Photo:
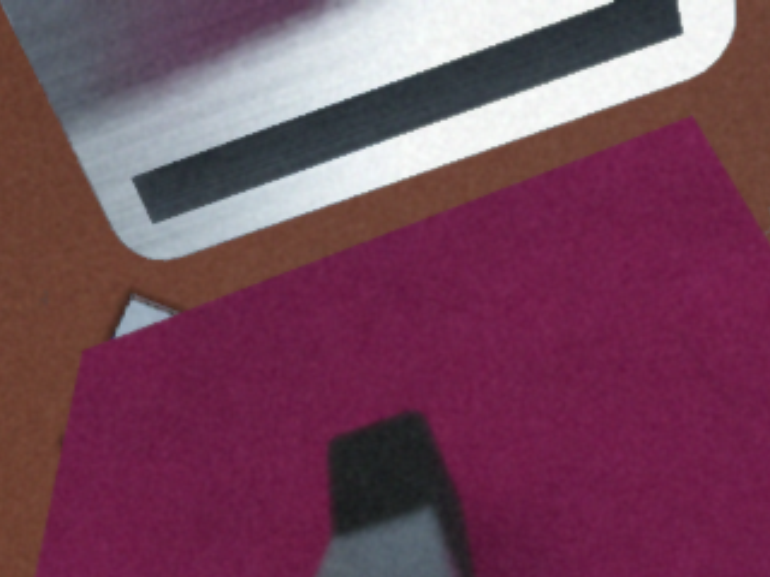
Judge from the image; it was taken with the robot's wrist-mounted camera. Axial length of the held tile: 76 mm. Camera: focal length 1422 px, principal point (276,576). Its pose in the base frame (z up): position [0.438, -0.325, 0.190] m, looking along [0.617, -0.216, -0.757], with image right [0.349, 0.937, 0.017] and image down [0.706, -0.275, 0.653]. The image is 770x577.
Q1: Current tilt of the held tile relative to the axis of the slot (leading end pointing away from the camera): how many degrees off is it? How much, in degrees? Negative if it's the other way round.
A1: 2
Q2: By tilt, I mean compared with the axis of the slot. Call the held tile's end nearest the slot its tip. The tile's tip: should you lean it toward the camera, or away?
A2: toward
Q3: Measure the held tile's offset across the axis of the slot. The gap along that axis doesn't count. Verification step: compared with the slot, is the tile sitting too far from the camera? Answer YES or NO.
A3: YES
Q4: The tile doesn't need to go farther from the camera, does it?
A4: No, it doesn't.
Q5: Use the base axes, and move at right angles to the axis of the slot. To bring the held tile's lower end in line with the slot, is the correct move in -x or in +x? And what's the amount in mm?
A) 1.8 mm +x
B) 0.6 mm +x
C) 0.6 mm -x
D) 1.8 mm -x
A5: D
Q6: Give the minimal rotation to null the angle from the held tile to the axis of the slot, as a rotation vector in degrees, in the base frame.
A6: [0, 2, 0]
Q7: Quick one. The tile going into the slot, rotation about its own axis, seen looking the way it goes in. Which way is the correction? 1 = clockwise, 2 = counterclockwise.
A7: 1
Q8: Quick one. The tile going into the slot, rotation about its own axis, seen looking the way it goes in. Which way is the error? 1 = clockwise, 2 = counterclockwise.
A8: 2
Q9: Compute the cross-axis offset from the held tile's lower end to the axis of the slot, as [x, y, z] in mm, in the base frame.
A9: [-1.8, 5.1, 0.0]
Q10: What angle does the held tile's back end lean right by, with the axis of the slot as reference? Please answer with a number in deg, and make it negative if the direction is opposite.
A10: -1
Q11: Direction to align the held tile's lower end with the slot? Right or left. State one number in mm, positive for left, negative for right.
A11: -4.8
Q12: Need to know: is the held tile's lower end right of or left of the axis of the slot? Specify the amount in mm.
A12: 4.8 mm left
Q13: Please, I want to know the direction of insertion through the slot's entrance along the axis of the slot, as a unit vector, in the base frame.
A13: [0.00, 0.00, -1.00]
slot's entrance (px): (399,108)
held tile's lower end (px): (381,264)
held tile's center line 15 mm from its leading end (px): (390,339)
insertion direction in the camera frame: [-0.02, -0.65, 0.76]
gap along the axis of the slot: 30.4 mm
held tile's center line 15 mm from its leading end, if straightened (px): (392,344)
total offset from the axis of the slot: 5.4 mm
